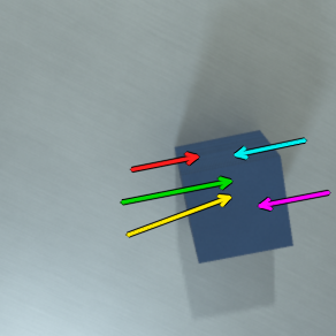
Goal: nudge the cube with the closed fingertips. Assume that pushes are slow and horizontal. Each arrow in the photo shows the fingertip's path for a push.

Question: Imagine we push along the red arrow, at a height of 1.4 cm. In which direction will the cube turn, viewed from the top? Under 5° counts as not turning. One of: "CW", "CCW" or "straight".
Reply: CW

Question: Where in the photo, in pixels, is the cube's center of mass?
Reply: (230, 193)

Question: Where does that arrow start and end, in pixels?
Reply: From (132, 169) to (196, 156)
